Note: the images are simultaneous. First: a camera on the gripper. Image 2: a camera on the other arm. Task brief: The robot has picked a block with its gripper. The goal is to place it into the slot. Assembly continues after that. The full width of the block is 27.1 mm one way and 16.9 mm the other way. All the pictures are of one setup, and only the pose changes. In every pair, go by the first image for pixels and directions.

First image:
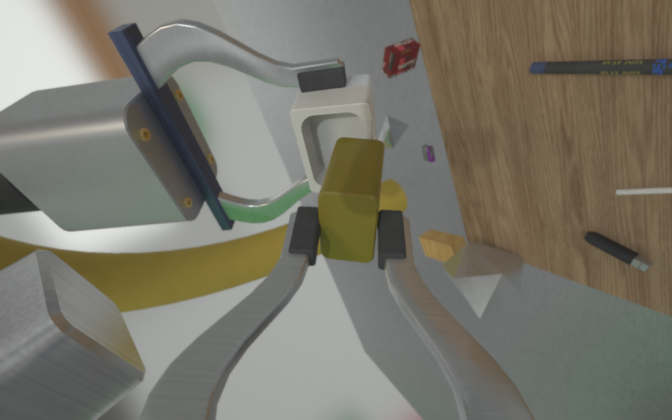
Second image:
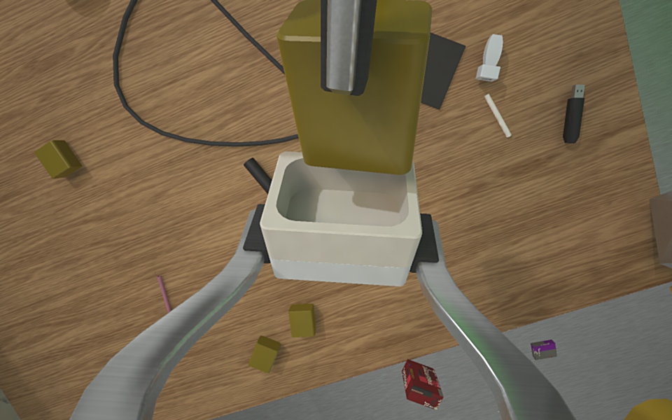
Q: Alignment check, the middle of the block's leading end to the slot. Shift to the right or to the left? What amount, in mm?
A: left, 8.8 mm
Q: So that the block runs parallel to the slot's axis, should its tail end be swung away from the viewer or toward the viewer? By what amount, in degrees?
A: away, 4°
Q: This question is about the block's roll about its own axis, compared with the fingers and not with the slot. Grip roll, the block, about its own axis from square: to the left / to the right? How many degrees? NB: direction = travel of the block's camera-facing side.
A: 0°

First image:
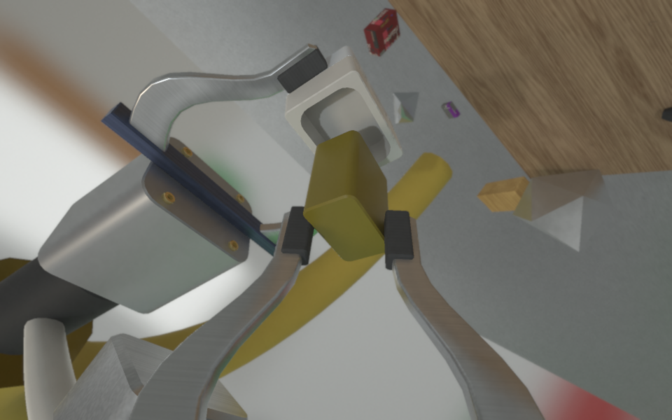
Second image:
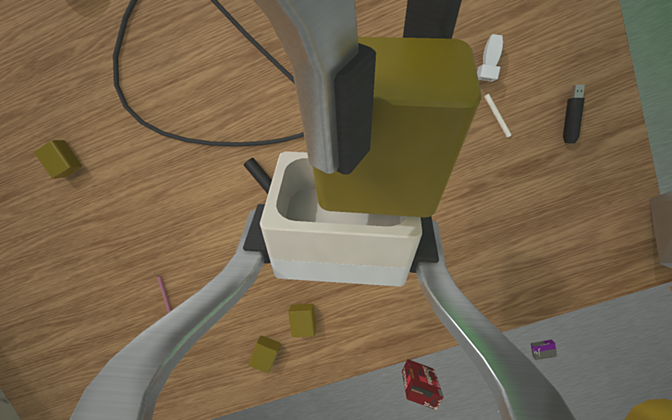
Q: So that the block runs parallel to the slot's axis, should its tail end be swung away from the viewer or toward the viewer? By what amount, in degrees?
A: toward, 1°
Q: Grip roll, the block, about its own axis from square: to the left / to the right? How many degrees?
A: left, 29°

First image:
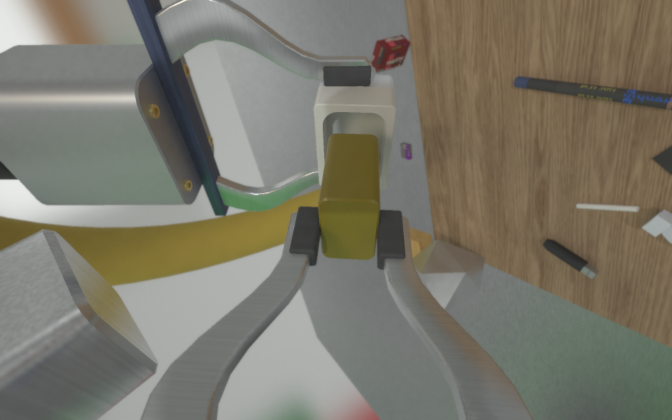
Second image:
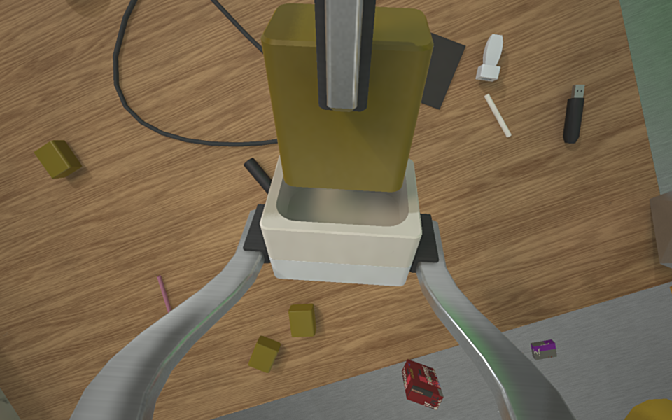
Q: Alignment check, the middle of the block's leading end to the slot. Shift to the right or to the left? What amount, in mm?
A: 0.0 mm
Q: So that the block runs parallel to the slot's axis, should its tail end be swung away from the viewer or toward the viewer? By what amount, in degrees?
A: 0°
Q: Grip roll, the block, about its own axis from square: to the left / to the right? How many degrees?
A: 0°

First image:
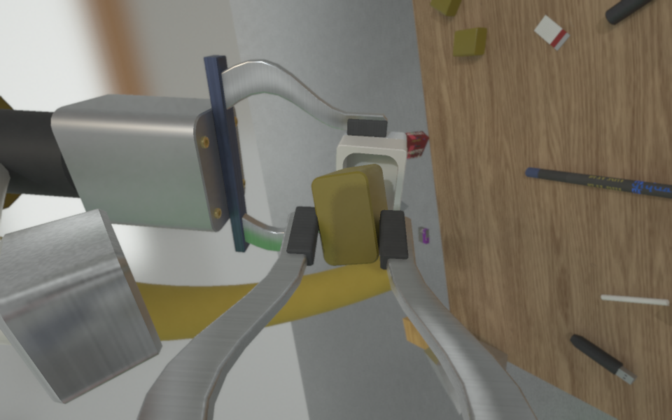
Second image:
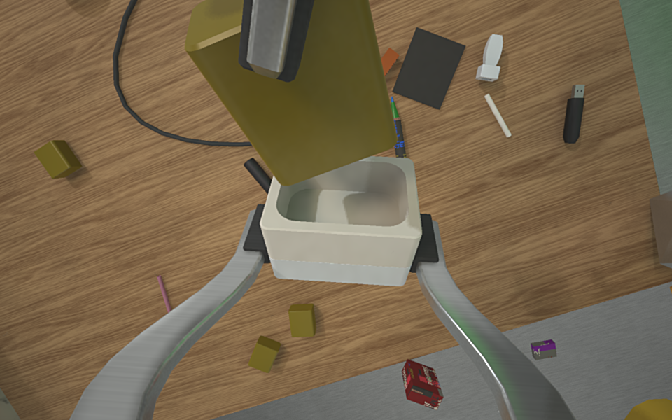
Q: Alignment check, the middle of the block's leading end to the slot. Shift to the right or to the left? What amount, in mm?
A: right, 0.6 mm
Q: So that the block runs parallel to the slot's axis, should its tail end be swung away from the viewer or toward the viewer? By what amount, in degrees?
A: away, 16°
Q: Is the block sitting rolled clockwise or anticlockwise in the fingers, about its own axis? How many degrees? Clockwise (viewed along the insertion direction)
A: anticlockwise, 11°
